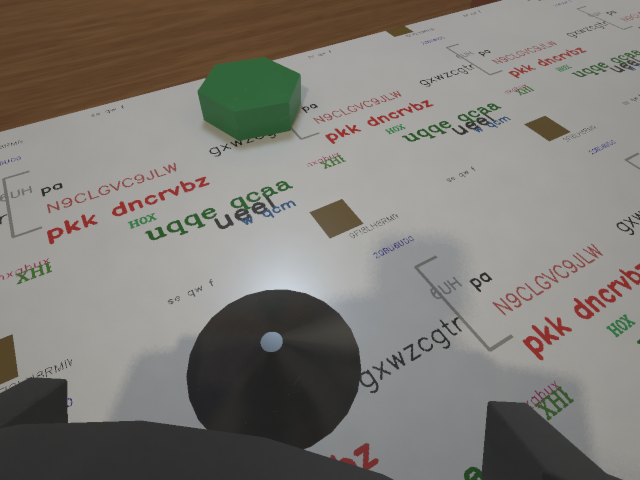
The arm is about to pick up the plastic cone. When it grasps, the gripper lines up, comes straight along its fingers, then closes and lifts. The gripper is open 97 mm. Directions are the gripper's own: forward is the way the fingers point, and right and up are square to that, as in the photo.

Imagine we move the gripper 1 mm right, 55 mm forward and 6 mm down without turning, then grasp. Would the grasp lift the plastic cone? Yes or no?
No

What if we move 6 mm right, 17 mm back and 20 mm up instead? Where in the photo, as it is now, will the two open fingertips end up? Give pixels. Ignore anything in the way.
(41, 367) and (559, 393)

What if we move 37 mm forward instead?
(138, 359) and (441, 375)

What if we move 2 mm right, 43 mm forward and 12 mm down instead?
(152, 387) and (440, 402)
